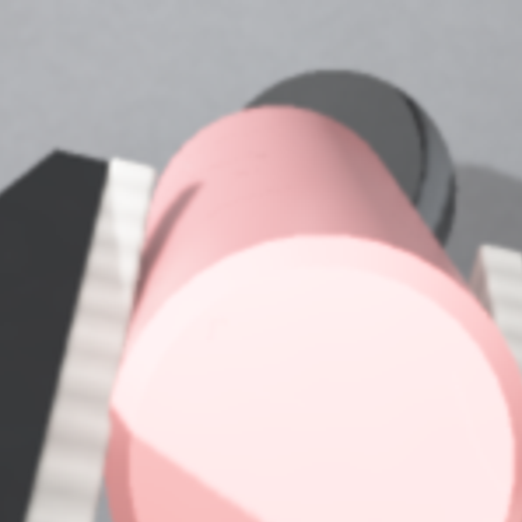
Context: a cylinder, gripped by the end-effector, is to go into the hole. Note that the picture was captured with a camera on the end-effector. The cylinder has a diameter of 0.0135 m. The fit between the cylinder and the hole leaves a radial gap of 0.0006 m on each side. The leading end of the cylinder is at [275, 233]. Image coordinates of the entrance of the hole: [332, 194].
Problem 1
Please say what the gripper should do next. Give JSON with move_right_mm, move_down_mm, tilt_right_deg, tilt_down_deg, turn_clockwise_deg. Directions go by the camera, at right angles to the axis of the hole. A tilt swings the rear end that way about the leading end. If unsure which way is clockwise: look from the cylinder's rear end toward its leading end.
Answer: {"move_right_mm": 4.0, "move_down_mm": -0.3, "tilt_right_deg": 1, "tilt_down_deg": 0, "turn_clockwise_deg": 0}
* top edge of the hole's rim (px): [332, 69]
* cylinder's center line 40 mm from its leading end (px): [322, 461]
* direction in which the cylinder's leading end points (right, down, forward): [-0.05, 0.06, 1.00]

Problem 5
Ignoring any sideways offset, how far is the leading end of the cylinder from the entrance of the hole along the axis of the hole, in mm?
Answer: Hard to tell when looking along the axis: about 2 to 14 mm. A look from the side would help.
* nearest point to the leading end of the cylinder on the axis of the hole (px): [350, 225]
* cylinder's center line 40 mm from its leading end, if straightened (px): [353, 471]
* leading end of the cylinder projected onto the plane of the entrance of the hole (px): [265, 201]
